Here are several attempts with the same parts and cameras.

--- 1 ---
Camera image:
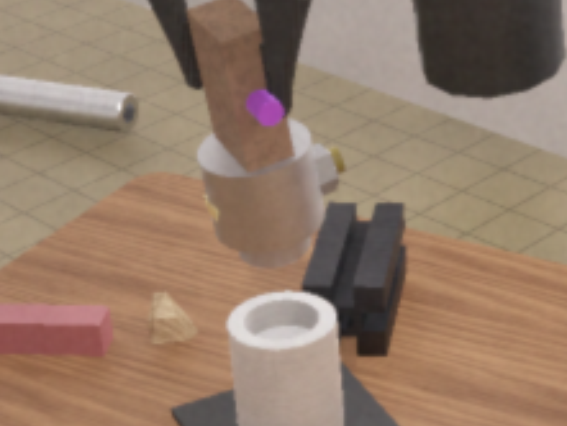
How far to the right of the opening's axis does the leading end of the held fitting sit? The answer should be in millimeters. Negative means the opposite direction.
0
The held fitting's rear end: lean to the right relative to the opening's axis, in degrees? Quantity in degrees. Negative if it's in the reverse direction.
-5
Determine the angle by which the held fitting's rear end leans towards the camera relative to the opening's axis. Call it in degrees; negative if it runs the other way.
5
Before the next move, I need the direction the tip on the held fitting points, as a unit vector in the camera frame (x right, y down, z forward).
[0.14, 0.82, 0.55]

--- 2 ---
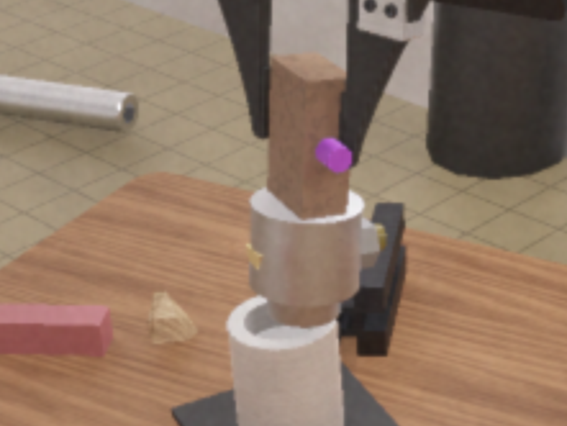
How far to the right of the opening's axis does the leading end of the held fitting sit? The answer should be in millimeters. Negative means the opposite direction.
7
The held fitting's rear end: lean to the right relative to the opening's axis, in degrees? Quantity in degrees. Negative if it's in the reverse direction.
6
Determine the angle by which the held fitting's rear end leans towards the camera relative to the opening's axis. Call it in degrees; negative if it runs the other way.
-6
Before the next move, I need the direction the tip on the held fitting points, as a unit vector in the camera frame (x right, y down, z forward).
[-0.05, 0.93, 0.37]

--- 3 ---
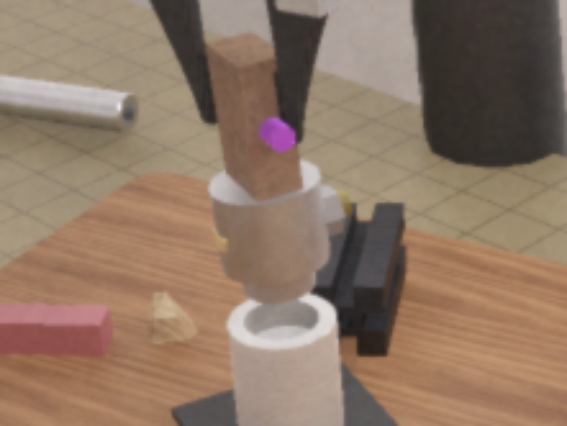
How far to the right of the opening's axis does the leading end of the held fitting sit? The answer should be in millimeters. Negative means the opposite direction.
1
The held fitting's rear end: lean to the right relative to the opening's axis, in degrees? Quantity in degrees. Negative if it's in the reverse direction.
-3
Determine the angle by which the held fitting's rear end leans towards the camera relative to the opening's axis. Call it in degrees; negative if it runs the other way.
-3
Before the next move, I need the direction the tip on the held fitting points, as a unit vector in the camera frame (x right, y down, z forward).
[0.11, 0.89, 0.43]

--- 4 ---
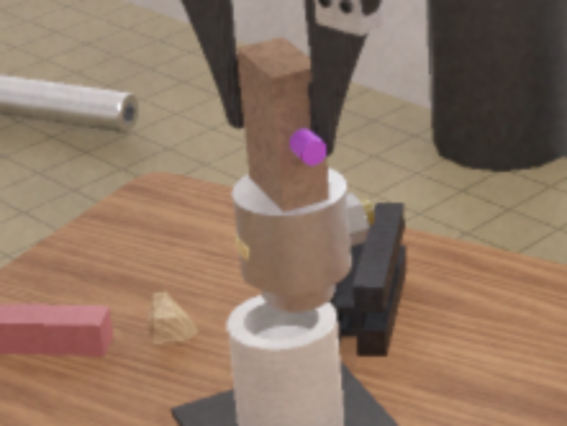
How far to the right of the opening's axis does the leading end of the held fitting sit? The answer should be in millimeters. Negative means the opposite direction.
6
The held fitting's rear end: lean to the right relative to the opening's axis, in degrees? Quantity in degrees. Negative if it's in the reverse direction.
0
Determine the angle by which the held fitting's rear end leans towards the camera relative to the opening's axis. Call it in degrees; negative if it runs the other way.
0
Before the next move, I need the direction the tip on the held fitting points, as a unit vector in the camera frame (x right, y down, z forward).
[0.05, 0.88, 0.48]

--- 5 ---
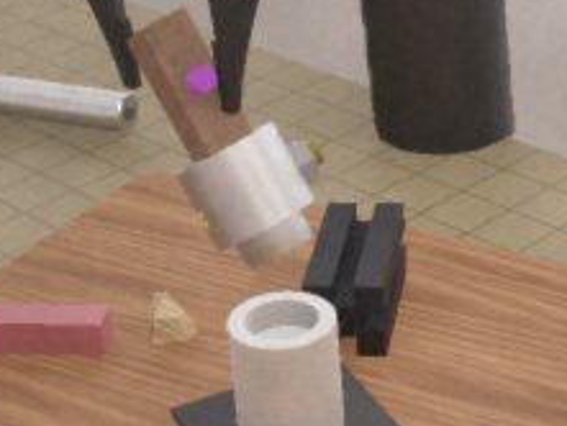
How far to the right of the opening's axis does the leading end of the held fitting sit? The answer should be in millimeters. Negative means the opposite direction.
2
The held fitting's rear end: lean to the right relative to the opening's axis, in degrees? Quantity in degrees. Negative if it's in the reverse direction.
-24
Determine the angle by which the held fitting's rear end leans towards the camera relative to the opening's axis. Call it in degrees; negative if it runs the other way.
-23
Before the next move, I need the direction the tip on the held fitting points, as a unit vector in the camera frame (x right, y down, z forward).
[0.48, 0.87, 0.12]

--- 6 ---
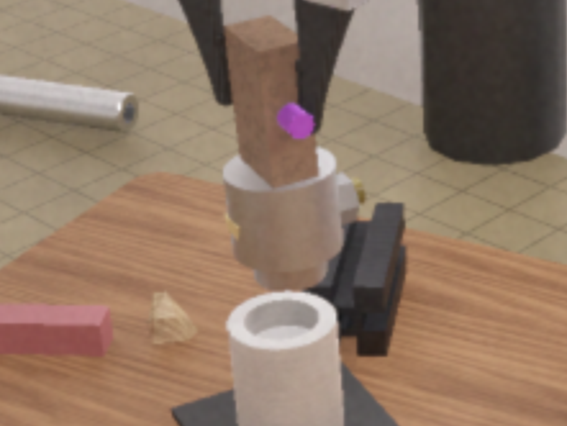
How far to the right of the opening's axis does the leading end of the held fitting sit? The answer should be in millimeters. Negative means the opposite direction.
4
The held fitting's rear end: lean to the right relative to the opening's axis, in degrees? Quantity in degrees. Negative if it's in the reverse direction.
-1
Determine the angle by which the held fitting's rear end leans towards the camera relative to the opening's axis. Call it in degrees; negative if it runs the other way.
-2
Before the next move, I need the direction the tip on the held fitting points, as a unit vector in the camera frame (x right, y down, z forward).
[0.08, 0.89, 0.45]
